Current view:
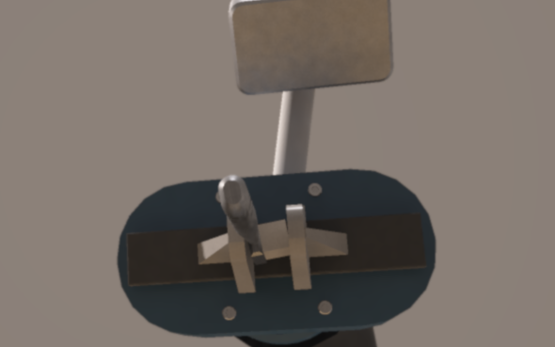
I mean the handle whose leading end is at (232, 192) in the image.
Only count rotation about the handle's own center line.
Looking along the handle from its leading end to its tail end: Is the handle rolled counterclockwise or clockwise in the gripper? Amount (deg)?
counterclockwise, 7°

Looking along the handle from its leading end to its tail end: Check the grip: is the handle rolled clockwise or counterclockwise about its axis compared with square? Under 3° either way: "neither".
counterclockwise

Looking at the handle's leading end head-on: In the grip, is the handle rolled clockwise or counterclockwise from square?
counterclockwise
